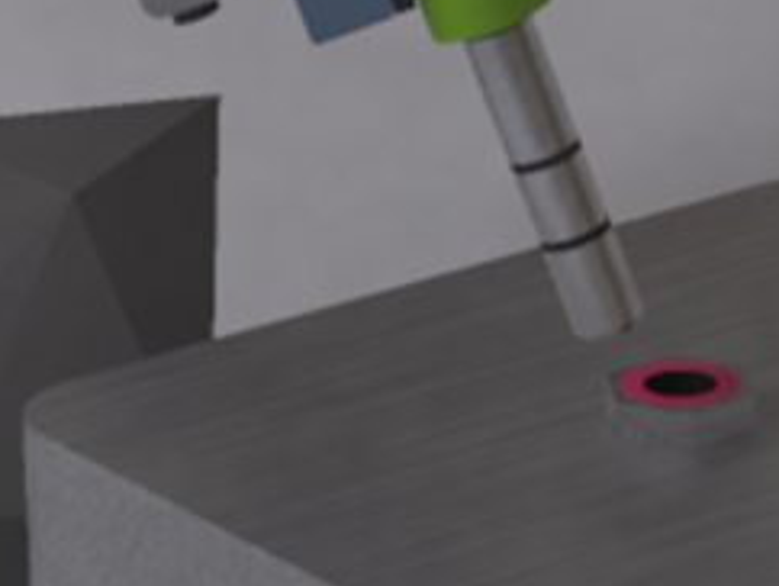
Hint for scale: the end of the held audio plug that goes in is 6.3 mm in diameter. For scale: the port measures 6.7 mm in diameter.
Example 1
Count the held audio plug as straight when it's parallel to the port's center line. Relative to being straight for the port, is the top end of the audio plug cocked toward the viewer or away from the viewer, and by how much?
Away from the viewer, 2.5°
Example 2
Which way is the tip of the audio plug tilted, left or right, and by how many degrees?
Right, 19.4 degrees
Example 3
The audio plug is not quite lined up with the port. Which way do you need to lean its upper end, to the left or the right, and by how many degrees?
To the right, 19.4°
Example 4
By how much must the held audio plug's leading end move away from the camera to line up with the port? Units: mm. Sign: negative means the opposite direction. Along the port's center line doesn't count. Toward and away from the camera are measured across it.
+3.9
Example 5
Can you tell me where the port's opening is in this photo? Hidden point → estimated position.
x=680, y=384
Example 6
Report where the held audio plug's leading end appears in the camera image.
x=612, y=330
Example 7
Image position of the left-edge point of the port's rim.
x=641, y=384
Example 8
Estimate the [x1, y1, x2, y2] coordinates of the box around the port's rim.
[641, 369, 718, 398]
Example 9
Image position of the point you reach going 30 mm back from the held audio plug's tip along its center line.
x=492, y=15
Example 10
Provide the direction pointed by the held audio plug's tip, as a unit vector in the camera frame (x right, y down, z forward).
[0.34, 0.87, 0.36]
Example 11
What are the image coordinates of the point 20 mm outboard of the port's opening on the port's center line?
x=678, y=168
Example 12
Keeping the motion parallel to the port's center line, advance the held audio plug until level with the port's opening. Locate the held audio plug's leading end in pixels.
x=613, y=401
